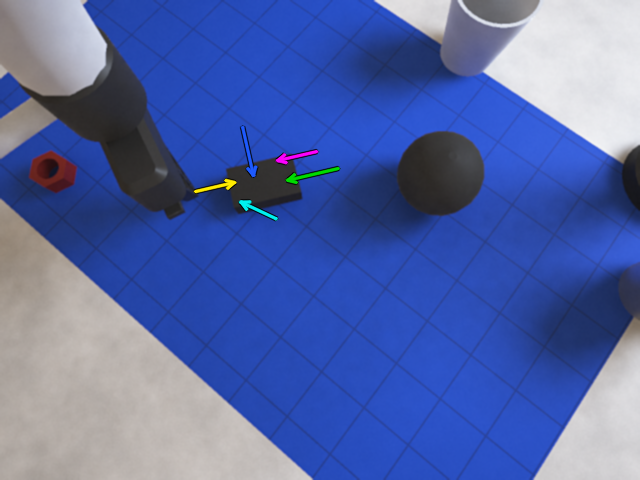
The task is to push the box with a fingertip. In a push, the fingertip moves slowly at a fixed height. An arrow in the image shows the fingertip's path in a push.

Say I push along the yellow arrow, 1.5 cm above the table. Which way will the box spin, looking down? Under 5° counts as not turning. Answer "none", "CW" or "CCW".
none
